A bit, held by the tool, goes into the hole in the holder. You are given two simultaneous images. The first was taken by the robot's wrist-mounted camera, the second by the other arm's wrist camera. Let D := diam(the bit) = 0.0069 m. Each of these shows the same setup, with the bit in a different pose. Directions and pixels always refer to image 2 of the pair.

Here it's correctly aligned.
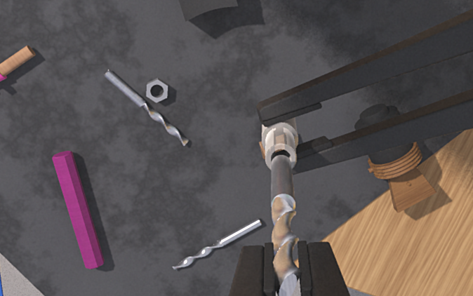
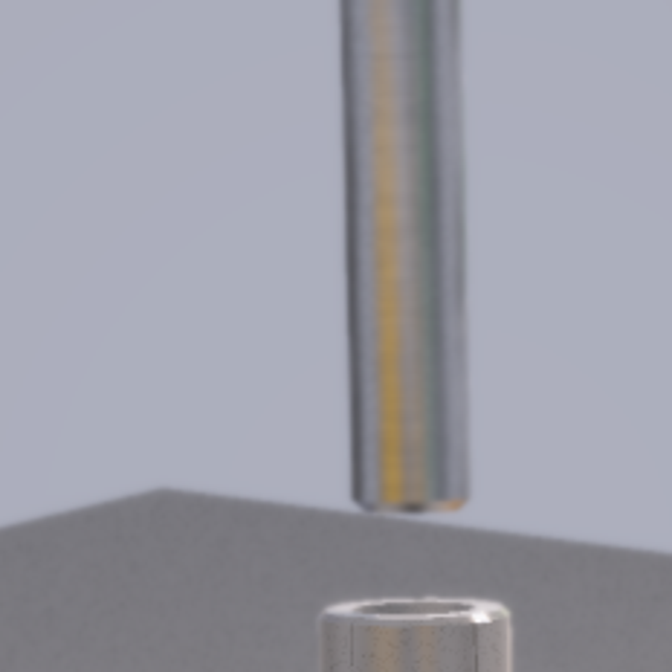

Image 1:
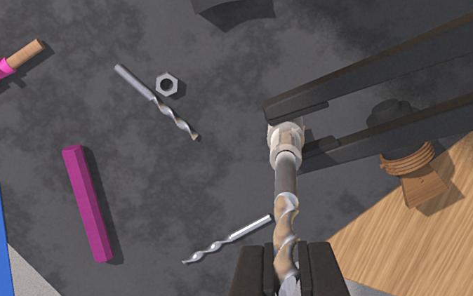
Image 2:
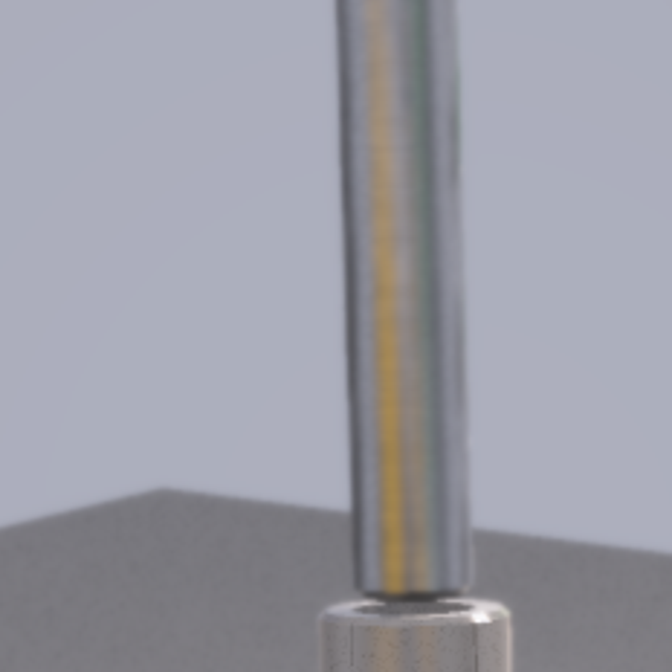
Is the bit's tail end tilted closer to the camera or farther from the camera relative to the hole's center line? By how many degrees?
closer, 0.1°

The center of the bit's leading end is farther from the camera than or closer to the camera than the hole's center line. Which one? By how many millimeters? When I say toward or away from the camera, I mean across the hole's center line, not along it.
0.0 mm
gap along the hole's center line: 0.6 mm

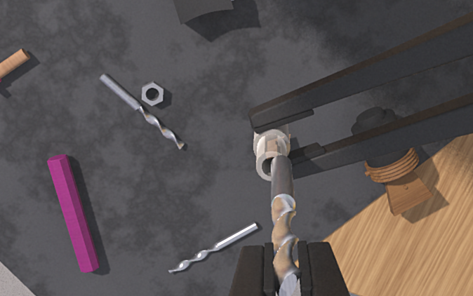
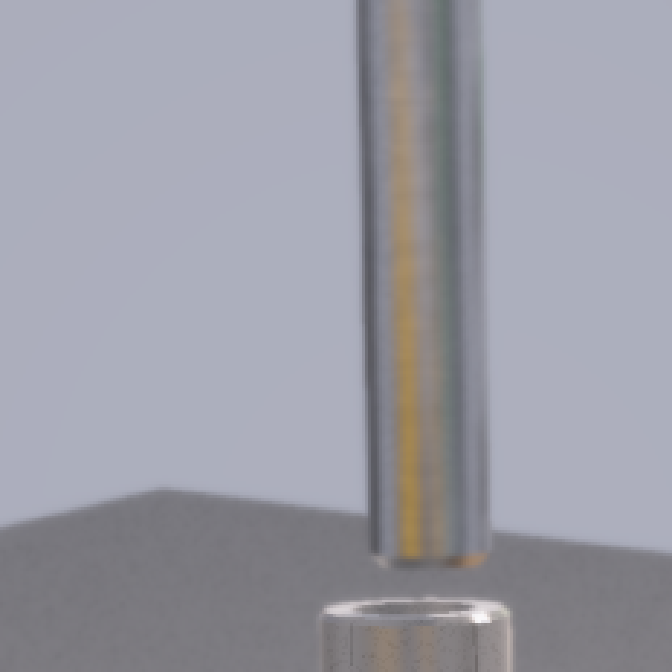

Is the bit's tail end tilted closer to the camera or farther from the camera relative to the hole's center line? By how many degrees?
0.0°

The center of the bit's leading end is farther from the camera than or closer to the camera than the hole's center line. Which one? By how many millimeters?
closer, 3.5 mm
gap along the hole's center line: 2.8 mm

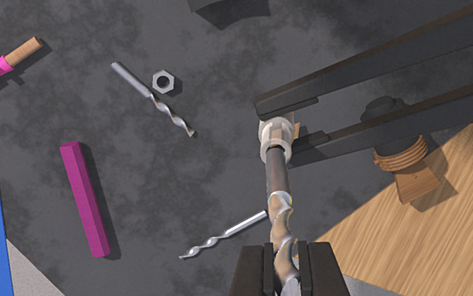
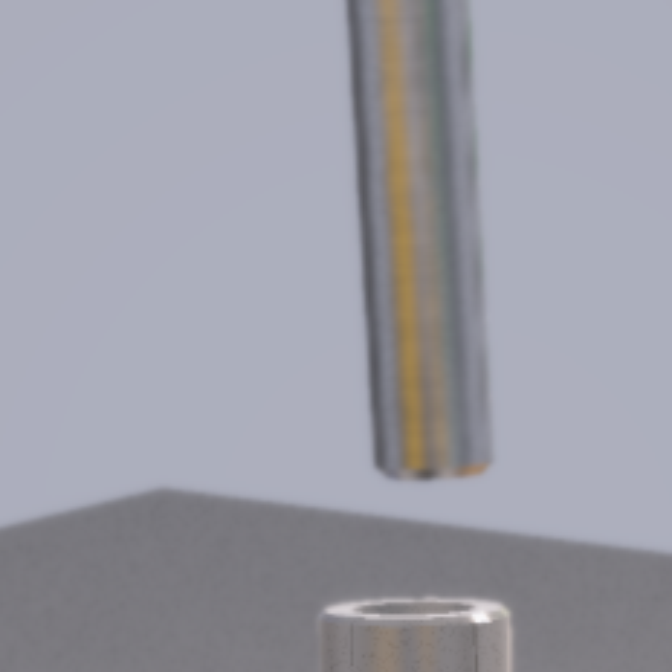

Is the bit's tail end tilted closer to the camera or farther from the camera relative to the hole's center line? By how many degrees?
closer, 2.4°

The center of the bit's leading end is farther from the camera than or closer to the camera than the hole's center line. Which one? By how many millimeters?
closer, 0.3 mm
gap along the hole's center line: 7.6 mm

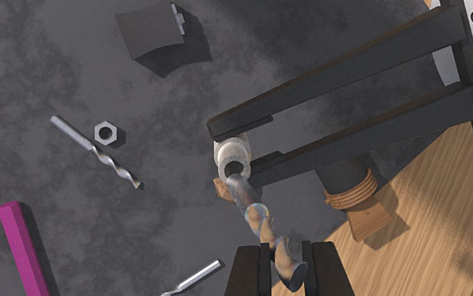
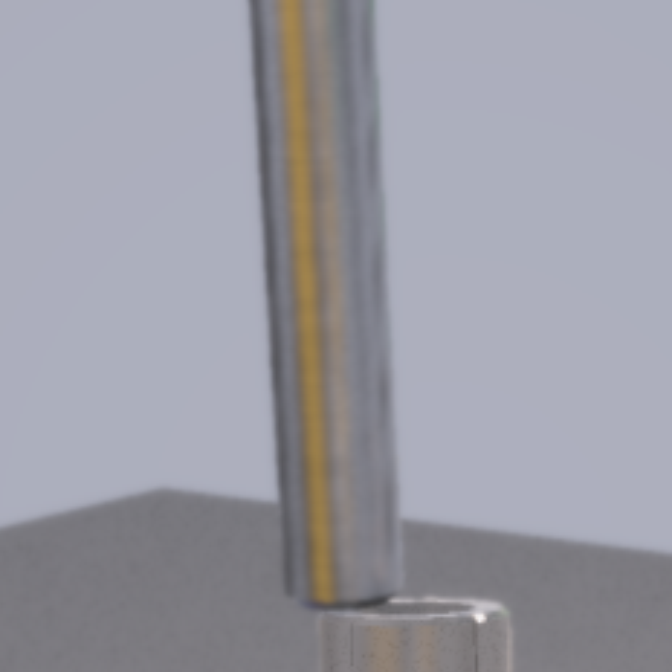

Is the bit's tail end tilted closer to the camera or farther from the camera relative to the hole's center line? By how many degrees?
closer, 7.3°

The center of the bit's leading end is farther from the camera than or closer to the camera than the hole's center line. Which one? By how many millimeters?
farther, 0.9 mm
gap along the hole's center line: 0.5 mm
